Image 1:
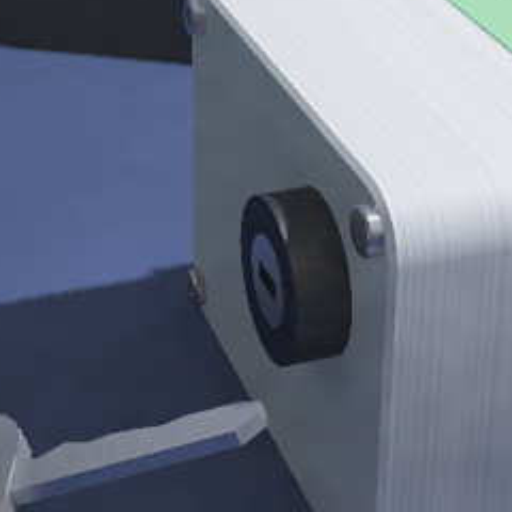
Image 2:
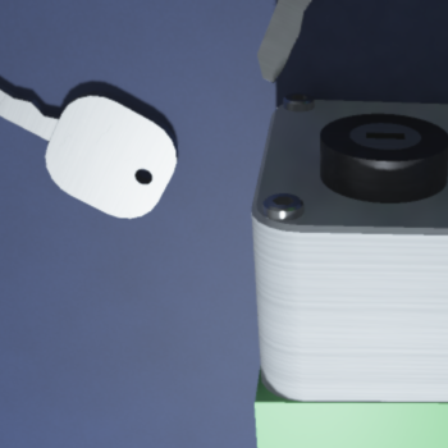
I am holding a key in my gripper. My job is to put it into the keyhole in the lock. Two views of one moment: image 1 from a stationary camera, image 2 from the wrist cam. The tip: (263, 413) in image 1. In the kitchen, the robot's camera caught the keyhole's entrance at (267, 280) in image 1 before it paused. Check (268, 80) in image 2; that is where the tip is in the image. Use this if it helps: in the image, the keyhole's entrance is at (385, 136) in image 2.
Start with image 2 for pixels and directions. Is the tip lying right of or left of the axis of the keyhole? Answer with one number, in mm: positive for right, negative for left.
-20.1
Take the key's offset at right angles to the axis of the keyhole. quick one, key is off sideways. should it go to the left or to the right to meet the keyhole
to the right
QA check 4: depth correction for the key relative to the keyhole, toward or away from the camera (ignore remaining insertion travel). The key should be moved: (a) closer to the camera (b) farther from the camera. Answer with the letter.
a
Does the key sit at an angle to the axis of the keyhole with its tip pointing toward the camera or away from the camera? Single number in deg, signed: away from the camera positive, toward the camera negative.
-22.7
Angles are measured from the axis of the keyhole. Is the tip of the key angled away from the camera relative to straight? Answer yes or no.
no
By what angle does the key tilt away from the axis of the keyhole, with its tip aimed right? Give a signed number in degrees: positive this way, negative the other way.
-23.1
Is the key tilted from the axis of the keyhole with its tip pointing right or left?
Left
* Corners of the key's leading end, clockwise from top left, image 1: (260, 400), (267, 414), (266, 426), (259, 411)
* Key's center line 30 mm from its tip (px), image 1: (35, 474)
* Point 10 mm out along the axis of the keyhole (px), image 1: (194, 294)
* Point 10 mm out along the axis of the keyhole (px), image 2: (387, 78)
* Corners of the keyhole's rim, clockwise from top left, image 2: (365, 132), (404, 133), (405, 139), (365, 138)
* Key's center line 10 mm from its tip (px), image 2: (290, 24)
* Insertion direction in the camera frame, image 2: [-0.06, 0.82, 0.57]
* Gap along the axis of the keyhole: 7.5 mm
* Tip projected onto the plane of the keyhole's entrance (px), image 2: (269, 122)
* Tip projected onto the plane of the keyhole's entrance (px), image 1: (321, 400)
